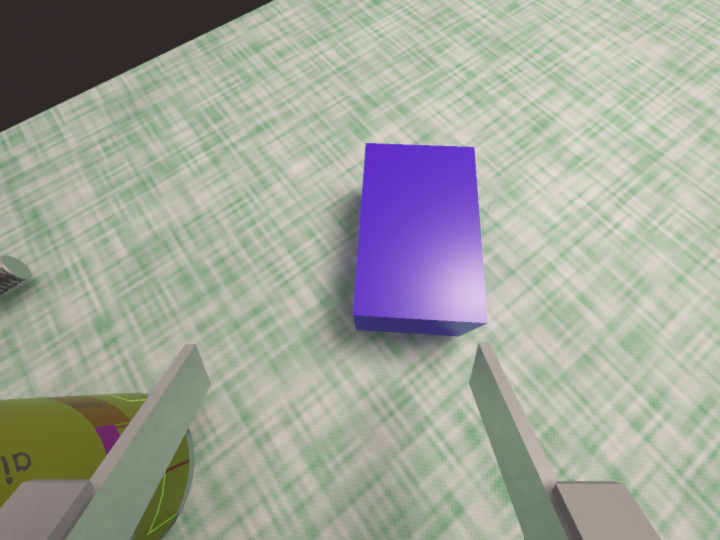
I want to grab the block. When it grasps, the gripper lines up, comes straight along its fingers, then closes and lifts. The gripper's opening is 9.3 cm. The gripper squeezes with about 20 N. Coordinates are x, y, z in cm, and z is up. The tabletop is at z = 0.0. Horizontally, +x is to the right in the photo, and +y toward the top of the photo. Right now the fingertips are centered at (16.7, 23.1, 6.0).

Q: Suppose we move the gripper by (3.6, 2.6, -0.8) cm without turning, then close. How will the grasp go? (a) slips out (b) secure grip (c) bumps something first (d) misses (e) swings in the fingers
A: d

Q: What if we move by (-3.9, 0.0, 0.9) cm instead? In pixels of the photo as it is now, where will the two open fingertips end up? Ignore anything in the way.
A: (72, 361) and (359, 360)

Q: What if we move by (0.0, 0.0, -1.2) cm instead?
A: (220, 364) and (463, 363)
